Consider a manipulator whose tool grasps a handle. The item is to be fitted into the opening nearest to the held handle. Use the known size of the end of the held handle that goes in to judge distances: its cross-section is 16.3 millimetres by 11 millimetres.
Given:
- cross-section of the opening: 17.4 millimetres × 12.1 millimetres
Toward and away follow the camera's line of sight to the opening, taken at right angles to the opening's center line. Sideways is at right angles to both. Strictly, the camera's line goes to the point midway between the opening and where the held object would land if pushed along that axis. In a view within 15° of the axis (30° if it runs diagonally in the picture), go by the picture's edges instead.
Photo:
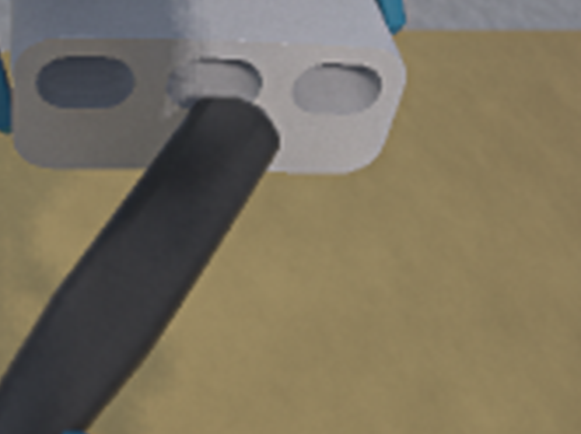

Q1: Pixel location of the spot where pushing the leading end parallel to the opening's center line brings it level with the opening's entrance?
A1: (236, 82)

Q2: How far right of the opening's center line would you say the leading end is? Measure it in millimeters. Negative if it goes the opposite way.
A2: +3.9

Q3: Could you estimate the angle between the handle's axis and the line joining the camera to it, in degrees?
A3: 44°

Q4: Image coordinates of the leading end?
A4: (244, 115)

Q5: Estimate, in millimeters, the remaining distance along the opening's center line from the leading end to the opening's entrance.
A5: 8.4 mm

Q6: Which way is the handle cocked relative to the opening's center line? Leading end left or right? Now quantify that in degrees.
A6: right, 31°

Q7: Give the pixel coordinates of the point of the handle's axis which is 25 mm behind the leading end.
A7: (182, 207)

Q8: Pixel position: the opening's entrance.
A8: (214, 85)
